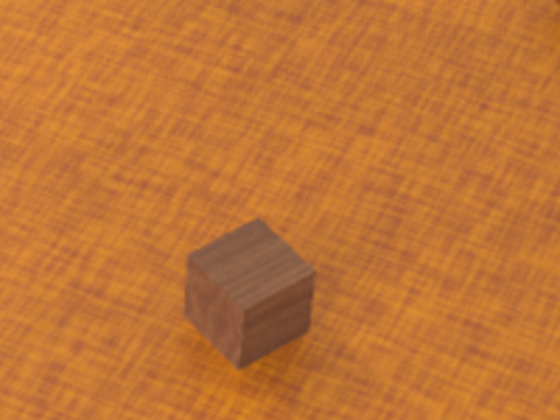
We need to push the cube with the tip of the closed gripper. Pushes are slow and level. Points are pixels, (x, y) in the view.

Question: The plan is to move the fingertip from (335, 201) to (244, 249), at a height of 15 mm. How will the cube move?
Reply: It slides, and turns counterclockwise by about 25° (seen from above).
